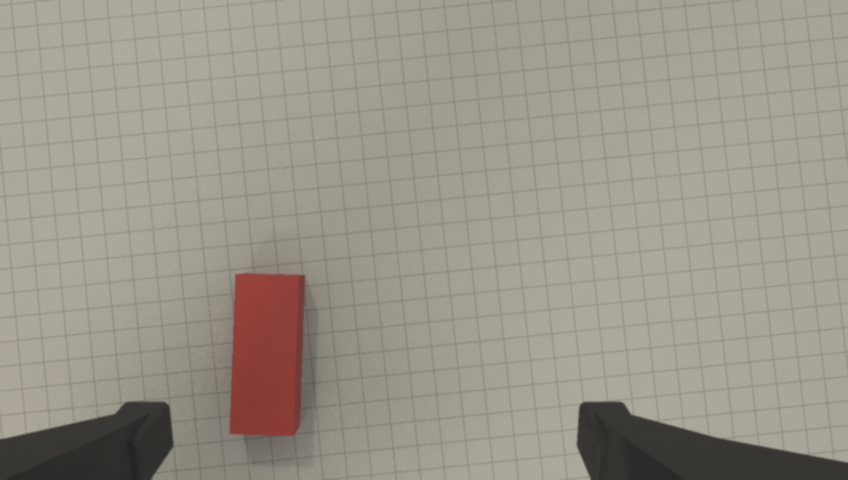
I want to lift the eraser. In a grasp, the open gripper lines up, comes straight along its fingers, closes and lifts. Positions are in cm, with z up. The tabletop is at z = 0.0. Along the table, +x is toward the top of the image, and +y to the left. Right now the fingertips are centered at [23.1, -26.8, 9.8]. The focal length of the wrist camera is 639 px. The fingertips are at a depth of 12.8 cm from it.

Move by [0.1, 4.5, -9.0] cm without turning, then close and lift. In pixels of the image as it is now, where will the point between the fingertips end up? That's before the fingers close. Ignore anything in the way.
[263, 350]

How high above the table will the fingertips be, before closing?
0.8 cm

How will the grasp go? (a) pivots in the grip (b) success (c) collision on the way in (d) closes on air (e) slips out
b

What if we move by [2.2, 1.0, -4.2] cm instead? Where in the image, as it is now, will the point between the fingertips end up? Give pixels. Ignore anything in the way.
[349, 300]

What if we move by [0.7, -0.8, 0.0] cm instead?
[413, 391]
